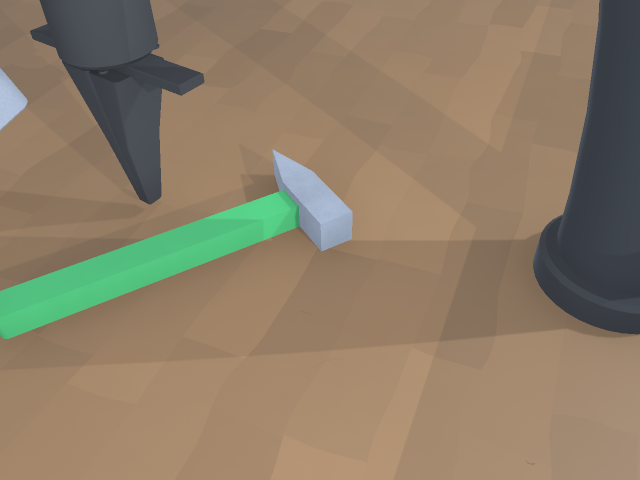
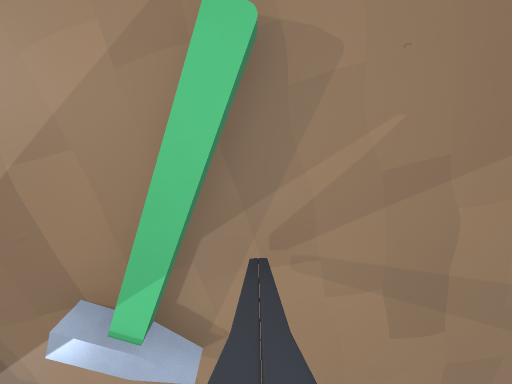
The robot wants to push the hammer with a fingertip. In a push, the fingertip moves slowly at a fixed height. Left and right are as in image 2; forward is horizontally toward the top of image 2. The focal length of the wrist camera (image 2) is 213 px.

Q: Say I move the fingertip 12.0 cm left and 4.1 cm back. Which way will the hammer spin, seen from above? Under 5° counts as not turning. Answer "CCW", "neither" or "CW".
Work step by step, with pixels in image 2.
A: The push goes from [258, 264] to [73, 318].
In image 2, it goes mostly left.
The center of mass is at [126, 329].
The push's line passes above the center of mass.
Pushing left, above the center of mass, turns it counterclockwise.
Answer: CCW
